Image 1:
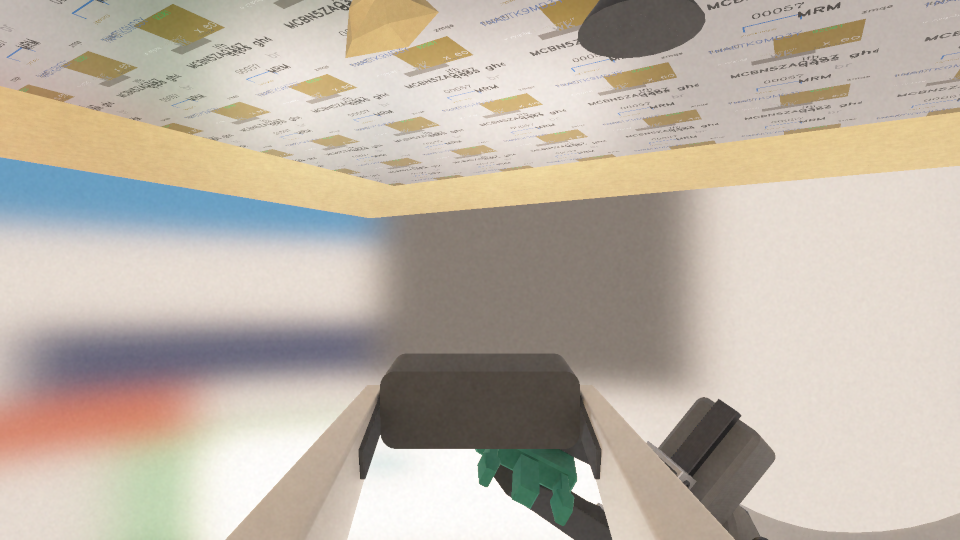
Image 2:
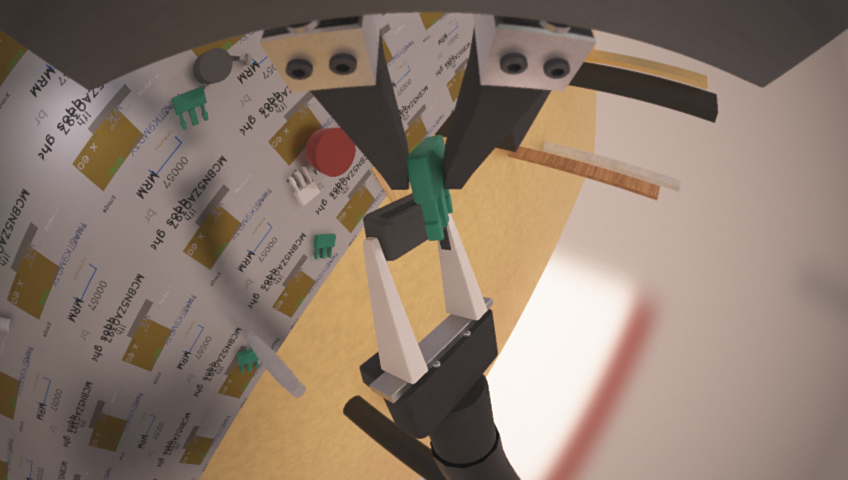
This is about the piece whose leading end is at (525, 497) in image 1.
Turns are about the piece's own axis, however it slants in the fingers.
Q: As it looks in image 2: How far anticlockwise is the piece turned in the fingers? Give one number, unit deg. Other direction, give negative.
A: -13
